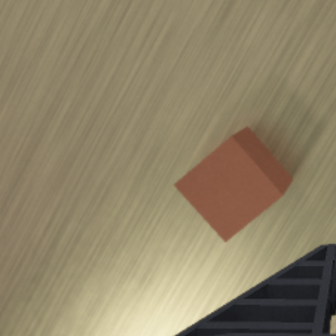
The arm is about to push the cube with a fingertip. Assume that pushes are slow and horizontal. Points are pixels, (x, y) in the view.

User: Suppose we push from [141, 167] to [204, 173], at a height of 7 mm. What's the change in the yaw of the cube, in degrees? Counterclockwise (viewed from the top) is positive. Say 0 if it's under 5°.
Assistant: 0

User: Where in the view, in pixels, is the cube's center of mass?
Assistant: [237, 181]

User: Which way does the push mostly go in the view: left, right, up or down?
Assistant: right
